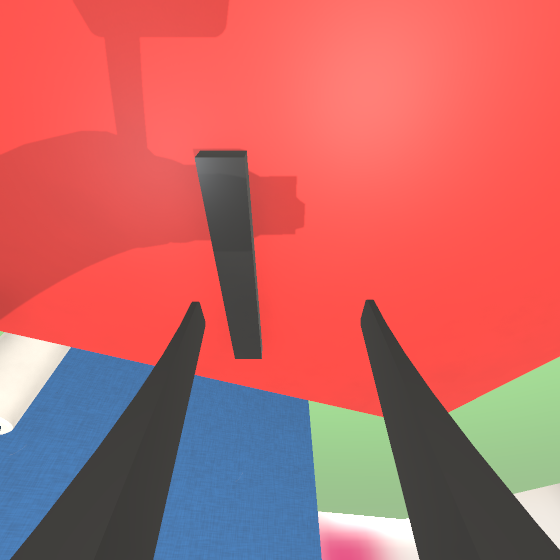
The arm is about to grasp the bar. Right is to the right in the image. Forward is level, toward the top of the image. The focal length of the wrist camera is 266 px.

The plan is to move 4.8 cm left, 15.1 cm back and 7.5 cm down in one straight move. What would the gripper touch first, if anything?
Nothing

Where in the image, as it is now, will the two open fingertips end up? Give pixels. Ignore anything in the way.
(199, 357) and (269, 357)

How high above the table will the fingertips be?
0.8 cm

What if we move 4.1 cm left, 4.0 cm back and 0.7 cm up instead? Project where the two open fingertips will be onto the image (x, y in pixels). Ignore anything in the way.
(137, 373) and (274, 372)

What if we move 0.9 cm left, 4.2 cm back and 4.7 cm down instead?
(215, 302) and (320, 301)
